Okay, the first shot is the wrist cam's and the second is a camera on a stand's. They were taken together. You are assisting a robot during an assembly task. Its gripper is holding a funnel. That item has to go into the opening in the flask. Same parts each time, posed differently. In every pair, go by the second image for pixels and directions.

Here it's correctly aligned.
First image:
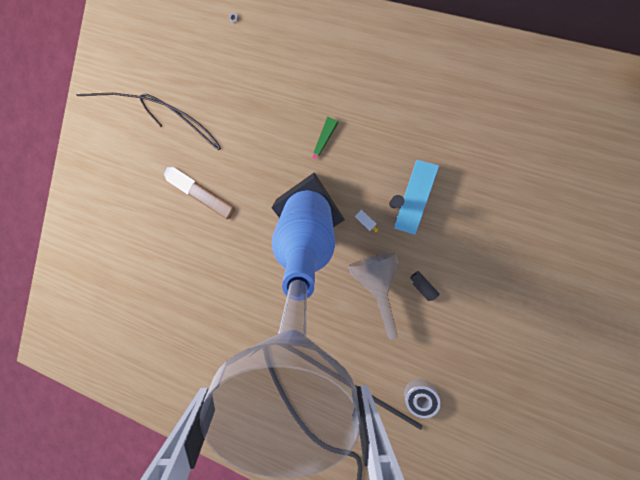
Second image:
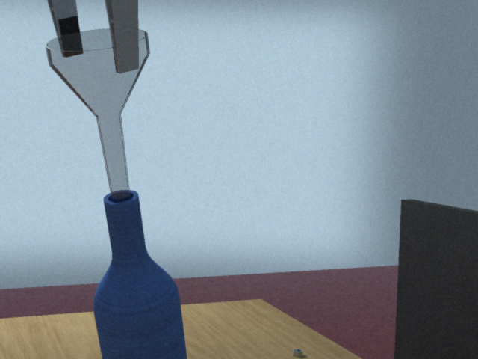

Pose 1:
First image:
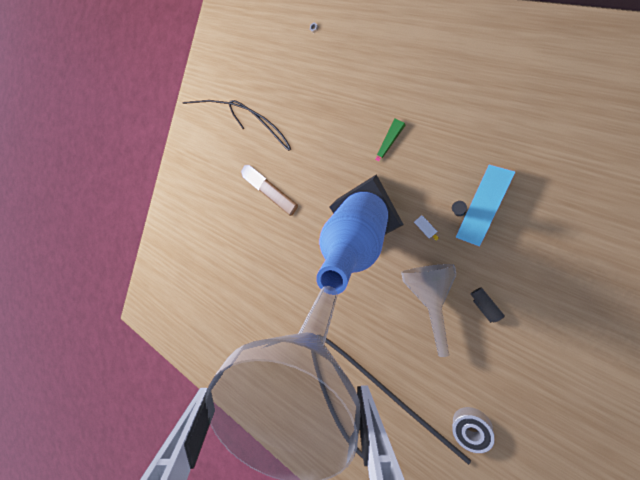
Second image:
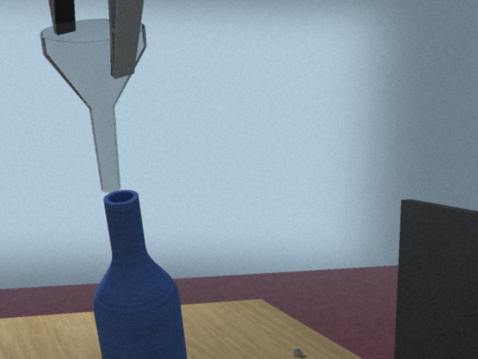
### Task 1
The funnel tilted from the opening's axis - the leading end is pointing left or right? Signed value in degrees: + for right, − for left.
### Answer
-2

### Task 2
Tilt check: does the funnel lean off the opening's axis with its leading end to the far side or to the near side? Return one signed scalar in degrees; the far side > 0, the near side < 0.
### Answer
+2

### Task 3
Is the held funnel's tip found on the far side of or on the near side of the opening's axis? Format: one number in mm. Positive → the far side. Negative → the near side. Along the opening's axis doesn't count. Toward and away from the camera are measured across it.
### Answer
-2.5

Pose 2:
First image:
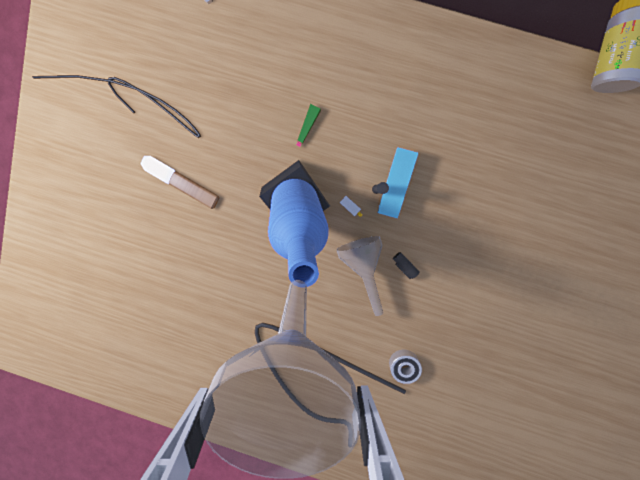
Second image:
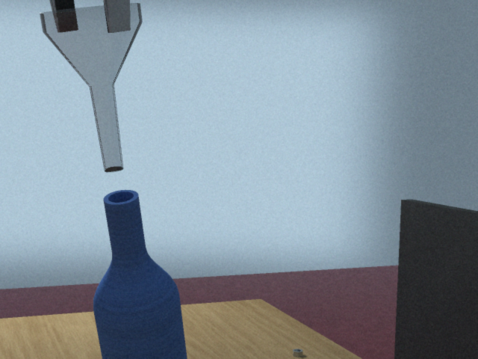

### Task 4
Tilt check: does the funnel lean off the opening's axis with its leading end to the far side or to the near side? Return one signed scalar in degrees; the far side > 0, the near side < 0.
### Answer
-7

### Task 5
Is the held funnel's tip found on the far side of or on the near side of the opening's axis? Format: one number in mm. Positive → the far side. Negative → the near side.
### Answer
+4.2

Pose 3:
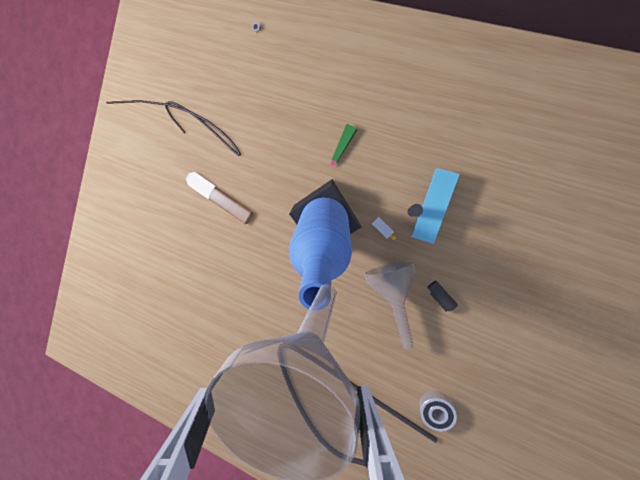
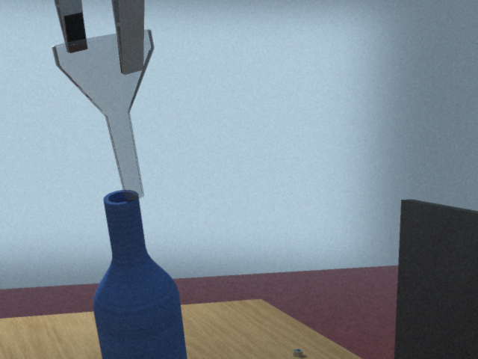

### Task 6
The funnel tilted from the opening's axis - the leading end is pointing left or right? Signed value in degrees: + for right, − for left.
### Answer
+3

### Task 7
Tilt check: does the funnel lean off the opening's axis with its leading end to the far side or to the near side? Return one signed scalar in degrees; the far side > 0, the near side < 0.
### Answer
-9

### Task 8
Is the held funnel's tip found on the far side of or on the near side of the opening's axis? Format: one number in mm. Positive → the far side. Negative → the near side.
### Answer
-5.4
